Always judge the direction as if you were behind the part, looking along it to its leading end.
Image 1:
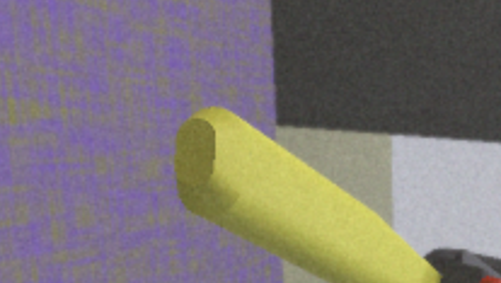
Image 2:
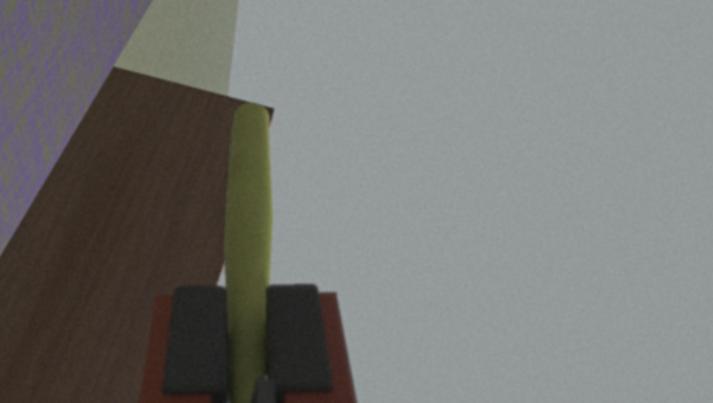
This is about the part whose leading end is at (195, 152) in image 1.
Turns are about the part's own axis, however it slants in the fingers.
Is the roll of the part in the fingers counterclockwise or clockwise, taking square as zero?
clockwise
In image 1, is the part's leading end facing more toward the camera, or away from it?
toward
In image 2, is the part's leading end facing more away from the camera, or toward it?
away
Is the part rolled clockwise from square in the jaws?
yes
